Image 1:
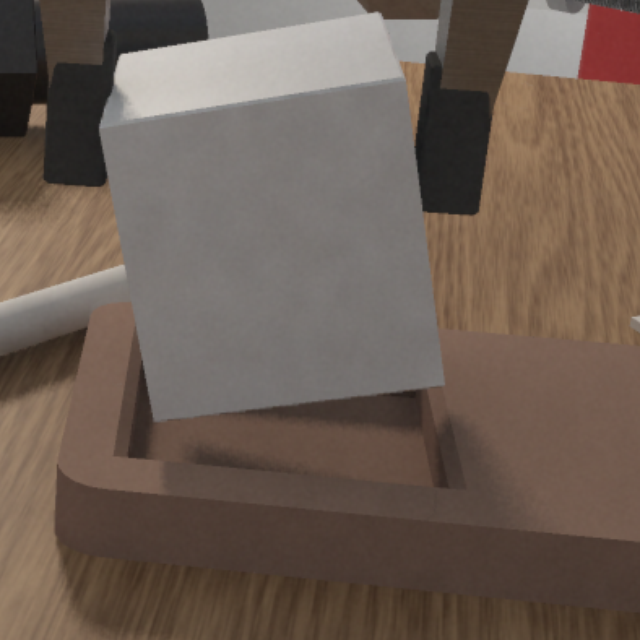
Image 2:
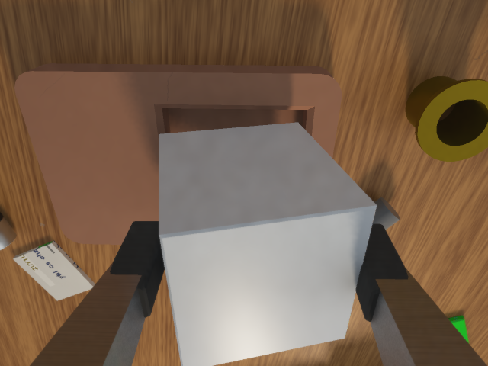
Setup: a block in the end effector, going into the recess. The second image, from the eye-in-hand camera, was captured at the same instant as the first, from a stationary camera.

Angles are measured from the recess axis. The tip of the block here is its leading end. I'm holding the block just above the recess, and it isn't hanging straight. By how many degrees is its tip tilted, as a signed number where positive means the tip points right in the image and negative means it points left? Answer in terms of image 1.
14°
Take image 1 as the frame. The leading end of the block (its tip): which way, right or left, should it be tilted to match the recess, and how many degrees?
Left, 14°
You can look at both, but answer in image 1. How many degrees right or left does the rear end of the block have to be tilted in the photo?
14° right.
